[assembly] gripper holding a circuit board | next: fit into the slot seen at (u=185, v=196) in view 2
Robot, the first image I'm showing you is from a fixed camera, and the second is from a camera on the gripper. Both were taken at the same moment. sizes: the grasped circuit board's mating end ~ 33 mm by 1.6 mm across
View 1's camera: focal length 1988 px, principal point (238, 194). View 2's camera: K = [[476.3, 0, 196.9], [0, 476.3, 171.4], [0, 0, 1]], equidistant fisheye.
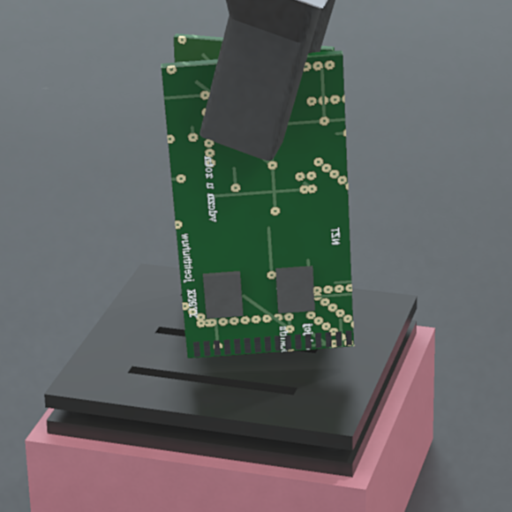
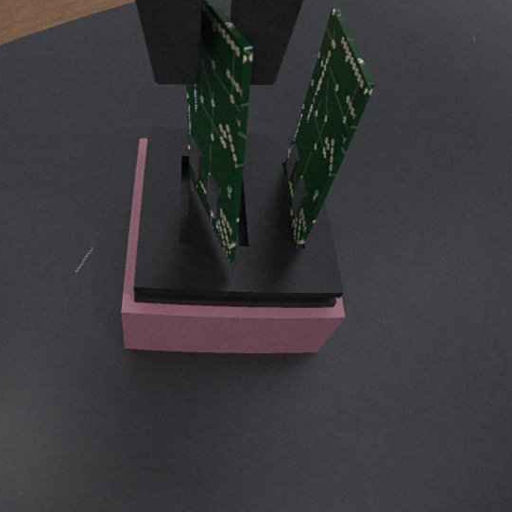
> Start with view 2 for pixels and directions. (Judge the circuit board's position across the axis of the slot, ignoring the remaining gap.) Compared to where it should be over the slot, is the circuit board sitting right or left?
right
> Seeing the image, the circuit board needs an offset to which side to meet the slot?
The left
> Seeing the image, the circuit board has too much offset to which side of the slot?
The right
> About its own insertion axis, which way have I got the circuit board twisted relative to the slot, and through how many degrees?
Counterclockwise, through 19 degrees.
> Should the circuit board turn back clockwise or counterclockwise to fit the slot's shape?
clockwise
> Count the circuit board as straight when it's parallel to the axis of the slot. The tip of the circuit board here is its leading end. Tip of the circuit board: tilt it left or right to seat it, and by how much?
Left by 6°
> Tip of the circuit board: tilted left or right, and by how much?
Right by 6°
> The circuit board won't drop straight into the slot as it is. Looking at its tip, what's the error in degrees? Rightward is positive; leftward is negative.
+6°
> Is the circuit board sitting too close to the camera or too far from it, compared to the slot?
Too close
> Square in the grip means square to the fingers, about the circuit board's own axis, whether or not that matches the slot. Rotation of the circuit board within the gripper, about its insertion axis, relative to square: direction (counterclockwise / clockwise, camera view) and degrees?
counterclockwise, 19°
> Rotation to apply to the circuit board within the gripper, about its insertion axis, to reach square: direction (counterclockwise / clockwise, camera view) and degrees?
clockwise, 19°
